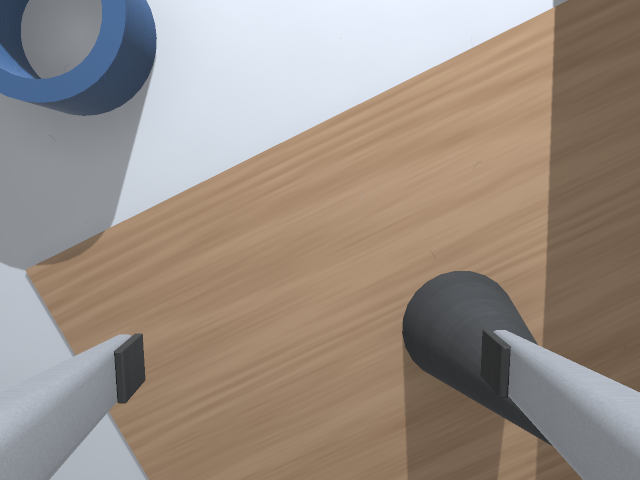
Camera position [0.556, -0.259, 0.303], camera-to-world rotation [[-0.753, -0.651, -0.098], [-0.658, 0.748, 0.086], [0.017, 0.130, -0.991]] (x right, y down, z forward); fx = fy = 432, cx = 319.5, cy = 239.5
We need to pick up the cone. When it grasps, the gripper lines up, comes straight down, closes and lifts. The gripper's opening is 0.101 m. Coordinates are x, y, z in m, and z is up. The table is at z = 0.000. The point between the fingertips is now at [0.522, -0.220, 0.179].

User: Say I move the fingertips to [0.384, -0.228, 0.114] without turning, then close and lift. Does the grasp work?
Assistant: No.
